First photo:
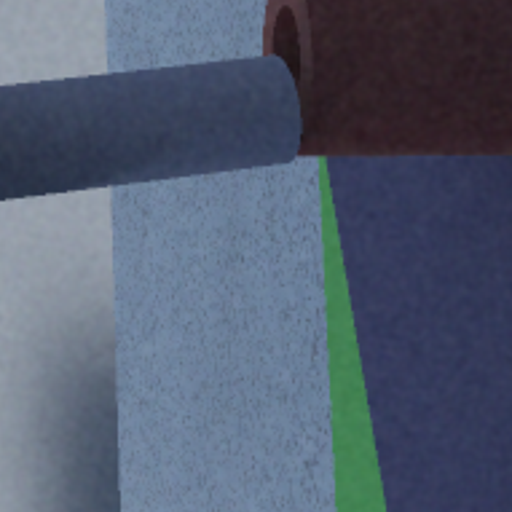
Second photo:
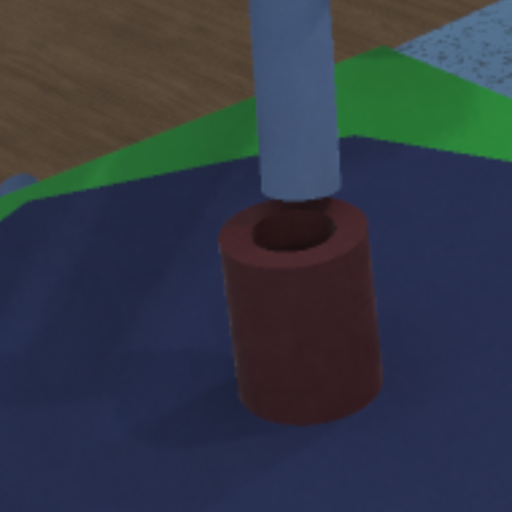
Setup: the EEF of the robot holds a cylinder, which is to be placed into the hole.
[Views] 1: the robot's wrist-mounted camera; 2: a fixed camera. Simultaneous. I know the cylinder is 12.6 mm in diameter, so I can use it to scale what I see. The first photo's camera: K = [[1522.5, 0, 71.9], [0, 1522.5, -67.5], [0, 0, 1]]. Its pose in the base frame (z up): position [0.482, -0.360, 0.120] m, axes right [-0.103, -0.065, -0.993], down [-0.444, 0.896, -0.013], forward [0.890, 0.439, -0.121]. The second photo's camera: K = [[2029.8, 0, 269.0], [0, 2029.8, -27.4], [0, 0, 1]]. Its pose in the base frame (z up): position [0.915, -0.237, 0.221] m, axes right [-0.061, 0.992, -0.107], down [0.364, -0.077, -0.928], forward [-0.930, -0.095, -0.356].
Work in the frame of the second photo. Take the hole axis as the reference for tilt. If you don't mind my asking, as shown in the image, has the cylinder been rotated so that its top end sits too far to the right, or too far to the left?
Its top end sits 3° too far to the right.
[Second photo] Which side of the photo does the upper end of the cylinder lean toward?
The right.
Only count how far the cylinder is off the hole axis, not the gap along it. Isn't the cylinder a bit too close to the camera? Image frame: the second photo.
No
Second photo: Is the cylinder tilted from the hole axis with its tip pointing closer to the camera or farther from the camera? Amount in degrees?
9° closer
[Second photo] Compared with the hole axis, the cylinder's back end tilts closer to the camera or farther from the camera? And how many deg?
9° farther
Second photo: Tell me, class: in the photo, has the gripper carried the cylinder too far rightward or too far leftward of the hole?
It has carried it too far rightward.
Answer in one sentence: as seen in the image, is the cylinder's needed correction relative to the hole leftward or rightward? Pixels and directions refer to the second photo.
Its needed correction is leftward.
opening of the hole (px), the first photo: [285, 60]
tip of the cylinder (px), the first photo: [279, 109]
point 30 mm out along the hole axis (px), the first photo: [39, 59]
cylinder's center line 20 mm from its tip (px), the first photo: [114, 129]
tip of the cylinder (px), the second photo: [301, 187]
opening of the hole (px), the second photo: [293, 230]
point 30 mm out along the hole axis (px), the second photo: [272, 53]
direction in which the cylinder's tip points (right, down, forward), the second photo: [0.06, 0.98, 0.21]
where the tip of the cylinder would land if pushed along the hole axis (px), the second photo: [303, 202]
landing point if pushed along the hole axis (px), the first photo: [302, 109]
